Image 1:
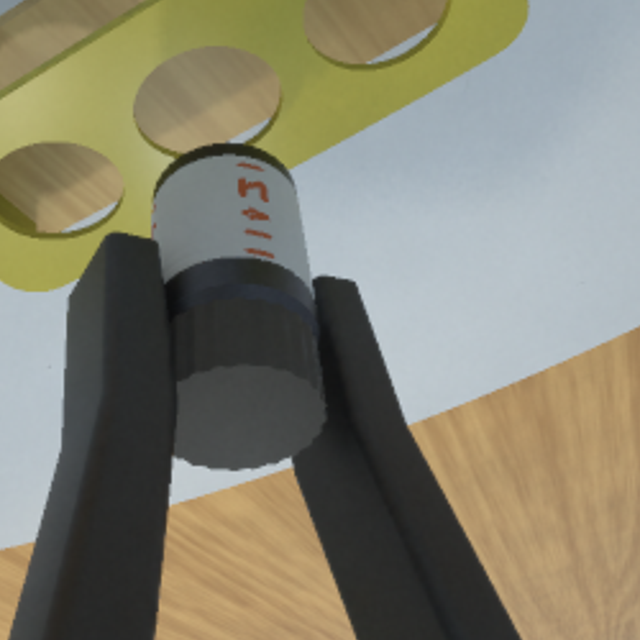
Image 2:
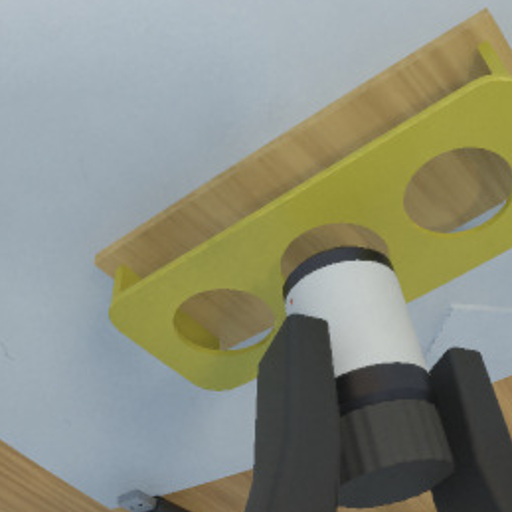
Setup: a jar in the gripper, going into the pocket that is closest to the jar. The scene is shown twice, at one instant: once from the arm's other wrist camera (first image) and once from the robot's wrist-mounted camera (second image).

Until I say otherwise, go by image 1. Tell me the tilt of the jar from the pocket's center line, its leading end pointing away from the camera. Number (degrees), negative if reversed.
9
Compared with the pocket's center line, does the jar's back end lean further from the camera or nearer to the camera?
nearer
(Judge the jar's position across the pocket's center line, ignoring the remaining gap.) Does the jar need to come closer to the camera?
Yes.
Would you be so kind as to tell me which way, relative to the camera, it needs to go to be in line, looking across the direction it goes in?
Toward the camera
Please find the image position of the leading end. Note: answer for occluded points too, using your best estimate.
(224, 194)
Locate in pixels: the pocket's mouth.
(208, 106)
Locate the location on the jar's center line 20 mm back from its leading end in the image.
(229, 273)
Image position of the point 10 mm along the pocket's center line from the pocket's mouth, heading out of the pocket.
(217, 145)
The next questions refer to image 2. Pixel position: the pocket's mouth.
(335, 264)
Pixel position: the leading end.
(336, 276)
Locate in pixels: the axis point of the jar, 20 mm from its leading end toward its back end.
(357, 353)
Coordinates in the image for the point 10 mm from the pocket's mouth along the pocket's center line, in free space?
(340, 294)
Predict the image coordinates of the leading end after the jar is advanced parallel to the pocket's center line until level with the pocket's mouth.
(330, 237)
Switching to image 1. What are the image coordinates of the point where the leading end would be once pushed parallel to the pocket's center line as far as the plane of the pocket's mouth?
(213, 143)
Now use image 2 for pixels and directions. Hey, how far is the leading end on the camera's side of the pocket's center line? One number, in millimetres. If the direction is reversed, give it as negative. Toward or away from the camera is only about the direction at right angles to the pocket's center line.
9.2
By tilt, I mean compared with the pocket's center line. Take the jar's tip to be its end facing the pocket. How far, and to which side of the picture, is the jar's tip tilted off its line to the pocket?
5° to the left
